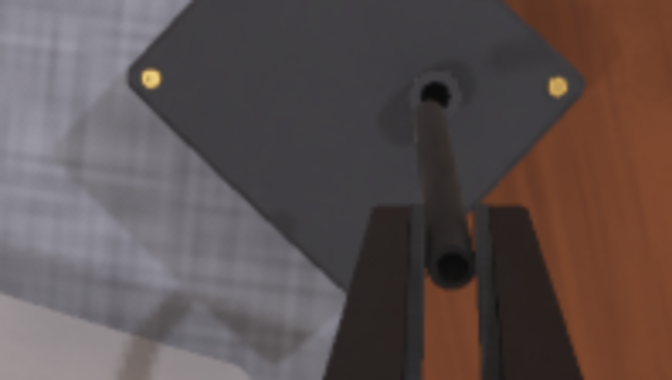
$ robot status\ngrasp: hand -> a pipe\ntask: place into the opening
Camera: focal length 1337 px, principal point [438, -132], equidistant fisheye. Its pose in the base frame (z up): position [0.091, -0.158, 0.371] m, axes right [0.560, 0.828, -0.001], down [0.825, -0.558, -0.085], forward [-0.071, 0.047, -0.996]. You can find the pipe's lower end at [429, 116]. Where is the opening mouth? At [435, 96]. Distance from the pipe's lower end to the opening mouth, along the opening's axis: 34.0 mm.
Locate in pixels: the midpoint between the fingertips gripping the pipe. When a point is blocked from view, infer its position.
[449, 217]
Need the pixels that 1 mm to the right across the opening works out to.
4.8
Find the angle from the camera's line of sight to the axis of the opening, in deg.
4.9°
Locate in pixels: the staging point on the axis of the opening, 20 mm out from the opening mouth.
[434, 105]
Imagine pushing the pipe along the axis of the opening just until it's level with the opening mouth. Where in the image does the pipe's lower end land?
[430, 100]
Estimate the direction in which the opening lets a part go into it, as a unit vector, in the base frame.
[0.00, 0.00, -1.00]
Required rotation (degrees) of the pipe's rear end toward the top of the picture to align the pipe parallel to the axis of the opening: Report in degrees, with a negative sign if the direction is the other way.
+6.9
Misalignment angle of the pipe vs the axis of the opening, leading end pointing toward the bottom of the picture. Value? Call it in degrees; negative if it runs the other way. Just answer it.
-6.9
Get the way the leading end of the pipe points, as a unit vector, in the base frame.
[-0.12, 0.03, -0.99]
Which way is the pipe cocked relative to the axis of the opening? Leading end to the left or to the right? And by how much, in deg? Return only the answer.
left, 2.3°
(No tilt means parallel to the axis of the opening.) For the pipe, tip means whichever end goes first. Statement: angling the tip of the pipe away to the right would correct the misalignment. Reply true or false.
true
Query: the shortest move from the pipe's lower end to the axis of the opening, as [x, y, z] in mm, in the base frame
[-0.1, 1.2, 0.0]
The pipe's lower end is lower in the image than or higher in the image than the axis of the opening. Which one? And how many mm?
lower, 0.7 mm
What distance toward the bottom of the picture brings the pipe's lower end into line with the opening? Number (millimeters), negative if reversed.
-0.7
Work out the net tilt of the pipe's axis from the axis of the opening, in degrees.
7.3°
